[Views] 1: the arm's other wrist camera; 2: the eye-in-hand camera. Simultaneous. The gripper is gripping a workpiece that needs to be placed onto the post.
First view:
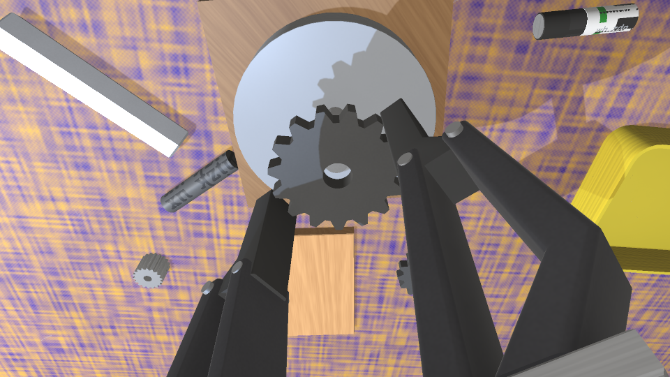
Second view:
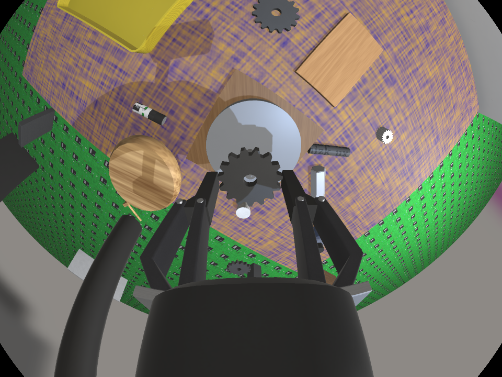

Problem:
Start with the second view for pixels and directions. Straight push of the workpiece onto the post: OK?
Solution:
Yes. It's lined up and straight, so push it straight on.
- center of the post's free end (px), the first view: (336, 162)
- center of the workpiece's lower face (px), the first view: (337, 166)
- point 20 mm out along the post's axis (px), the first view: (336, 188)
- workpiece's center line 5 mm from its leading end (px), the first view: (337, 173)
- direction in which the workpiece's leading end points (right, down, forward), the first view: [-0.01, -0.55, 0.83]
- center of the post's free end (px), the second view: (250, 174)
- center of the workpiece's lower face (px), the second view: (250, 176)
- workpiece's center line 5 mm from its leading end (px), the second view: (250, 179)
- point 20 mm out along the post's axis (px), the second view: (250, 186)
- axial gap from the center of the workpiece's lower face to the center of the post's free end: 4.1 mm
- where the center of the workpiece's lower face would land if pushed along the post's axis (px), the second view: (250, 174)
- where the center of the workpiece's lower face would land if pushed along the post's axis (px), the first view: (337, 162)
